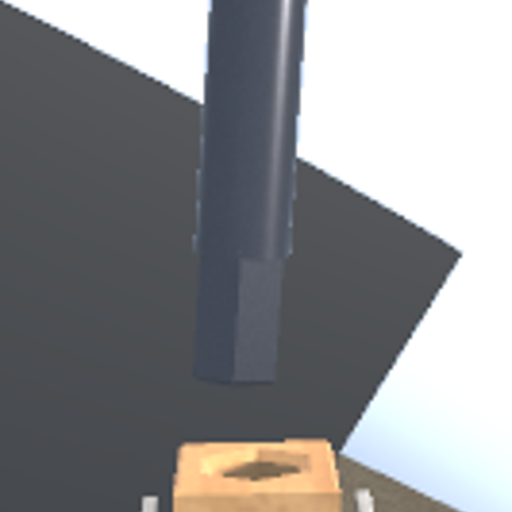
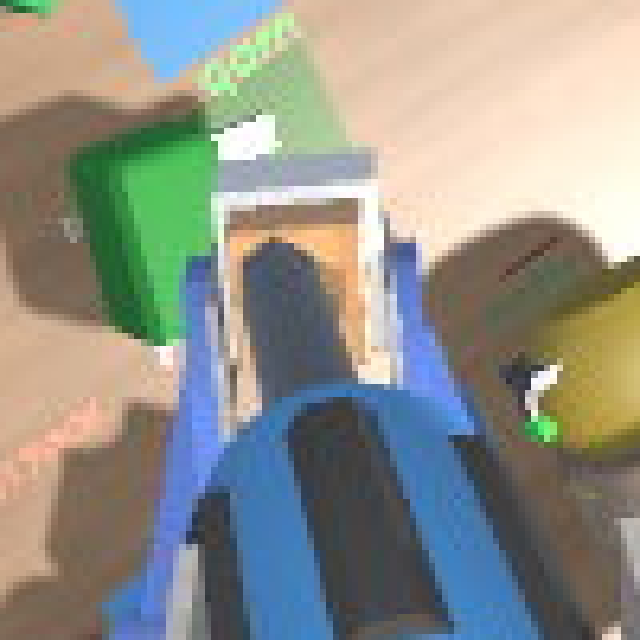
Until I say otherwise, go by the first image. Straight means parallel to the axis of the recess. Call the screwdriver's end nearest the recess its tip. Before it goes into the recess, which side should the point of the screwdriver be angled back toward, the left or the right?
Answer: It should be angled back toward the right.
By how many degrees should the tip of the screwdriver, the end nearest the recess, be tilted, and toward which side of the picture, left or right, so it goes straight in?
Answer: 5° to the right
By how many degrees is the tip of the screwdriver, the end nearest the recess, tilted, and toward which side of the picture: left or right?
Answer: 5° to the left
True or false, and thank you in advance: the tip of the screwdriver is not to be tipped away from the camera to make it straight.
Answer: False
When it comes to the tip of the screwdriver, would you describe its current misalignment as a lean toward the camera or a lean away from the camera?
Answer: Toward
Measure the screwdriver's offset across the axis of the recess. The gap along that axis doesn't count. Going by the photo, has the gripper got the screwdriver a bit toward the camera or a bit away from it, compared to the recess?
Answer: A bit away from the camera, 4.1 mm.
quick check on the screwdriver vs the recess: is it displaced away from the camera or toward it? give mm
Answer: away from the camera, 4.1 mm
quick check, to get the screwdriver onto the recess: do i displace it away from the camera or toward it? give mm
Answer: toward the camera, 4.1 mm
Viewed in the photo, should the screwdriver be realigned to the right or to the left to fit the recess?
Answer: Right
